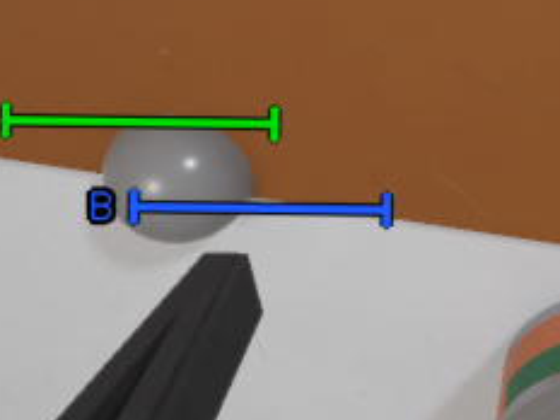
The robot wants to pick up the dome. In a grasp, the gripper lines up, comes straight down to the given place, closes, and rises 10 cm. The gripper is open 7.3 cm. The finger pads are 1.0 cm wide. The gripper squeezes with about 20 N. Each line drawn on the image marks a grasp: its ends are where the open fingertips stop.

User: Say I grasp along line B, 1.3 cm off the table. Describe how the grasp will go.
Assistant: A finger hits the dome on the way in.
